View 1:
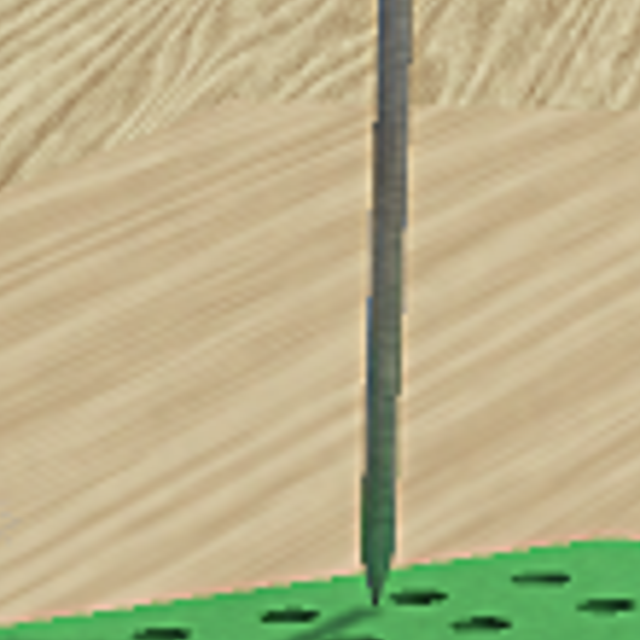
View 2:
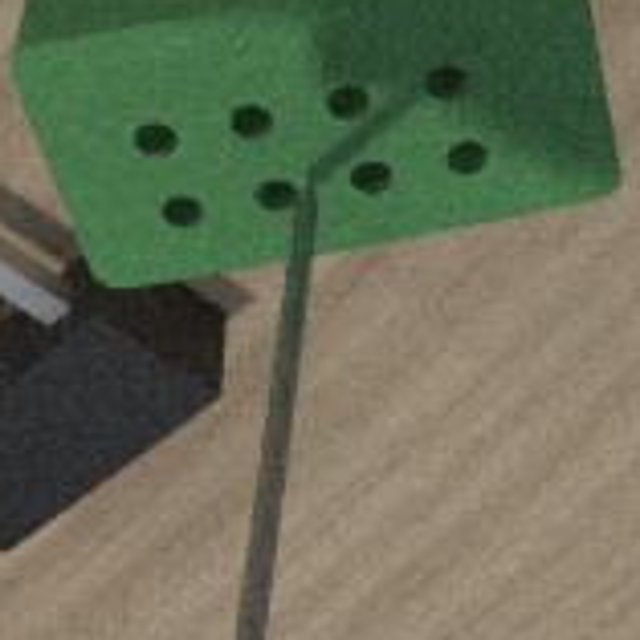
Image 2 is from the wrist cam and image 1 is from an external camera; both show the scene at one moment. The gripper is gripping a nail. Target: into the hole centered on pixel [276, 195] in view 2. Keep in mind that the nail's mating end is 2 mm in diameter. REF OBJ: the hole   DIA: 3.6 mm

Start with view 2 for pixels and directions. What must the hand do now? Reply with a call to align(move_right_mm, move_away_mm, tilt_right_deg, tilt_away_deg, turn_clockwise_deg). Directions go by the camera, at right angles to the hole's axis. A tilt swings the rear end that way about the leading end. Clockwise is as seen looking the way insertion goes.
align(-2.8, 1.7, 4, 0, 0)
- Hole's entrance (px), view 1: (416, 597)
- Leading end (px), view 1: (375, 605)
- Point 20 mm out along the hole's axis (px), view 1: (405, 258)
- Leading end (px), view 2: (310, 181)
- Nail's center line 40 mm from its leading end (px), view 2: (263, 535)
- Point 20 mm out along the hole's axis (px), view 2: (270, 357)
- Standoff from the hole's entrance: 0.2 mm
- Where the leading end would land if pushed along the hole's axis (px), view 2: (310, 180)
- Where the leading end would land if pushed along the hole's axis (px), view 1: (375, 607)
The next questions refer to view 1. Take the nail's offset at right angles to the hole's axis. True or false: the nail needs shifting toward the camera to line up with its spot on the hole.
False
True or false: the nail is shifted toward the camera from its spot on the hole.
True
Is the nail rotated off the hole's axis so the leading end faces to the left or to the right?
Left
